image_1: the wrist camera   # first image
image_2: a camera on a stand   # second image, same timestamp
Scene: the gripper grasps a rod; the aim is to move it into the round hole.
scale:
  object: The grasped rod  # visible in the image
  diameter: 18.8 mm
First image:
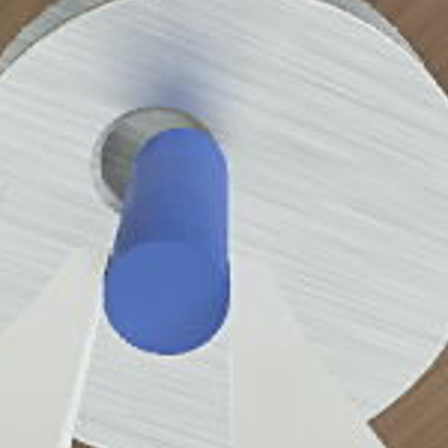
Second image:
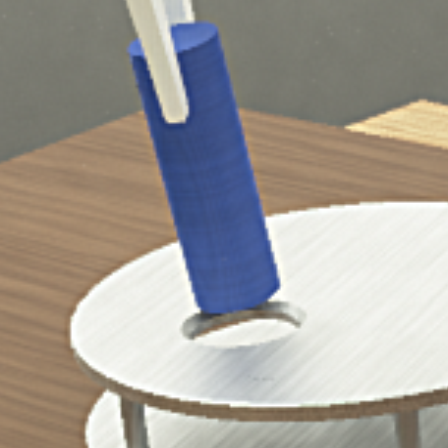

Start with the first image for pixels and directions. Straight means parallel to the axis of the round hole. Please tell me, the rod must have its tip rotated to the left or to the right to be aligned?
To the left.
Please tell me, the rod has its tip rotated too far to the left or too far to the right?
Too far to the right.
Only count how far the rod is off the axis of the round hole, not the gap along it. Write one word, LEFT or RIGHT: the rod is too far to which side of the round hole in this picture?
RIGHT
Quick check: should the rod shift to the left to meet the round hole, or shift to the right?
It should shift to the left.
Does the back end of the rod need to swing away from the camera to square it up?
Yes
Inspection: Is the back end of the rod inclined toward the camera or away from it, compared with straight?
The back end is inclined 6° toward the camera.
